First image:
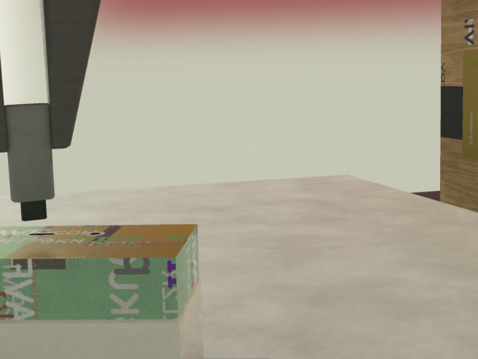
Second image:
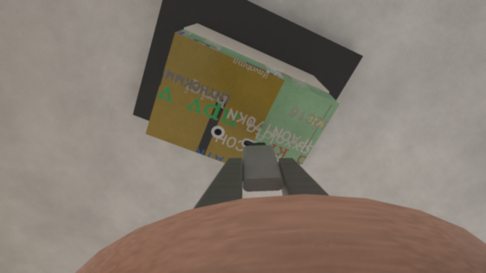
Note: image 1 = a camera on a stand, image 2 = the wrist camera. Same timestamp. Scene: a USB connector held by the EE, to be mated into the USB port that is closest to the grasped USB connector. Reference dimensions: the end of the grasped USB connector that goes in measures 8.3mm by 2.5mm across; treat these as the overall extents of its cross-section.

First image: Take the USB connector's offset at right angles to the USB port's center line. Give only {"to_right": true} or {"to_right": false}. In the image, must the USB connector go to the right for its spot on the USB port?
{"to_right": true}
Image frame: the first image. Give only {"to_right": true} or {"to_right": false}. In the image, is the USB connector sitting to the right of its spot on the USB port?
{"to_right": false}
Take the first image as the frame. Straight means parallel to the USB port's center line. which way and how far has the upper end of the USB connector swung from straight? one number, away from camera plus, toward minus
-7°
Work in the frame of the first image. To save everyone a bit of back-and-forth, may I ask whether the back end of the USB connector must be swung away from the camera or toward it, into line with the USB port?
Away
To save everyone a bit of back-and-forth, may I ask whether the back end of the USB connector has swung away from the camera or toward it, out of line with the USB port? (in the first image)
Toward
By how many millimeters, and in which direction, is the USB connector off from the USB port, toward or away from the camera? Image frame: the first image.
3.5 mm toward the camera
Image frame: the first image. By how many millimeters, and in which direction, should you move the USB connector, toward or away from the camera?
3.5 mm away from the camera
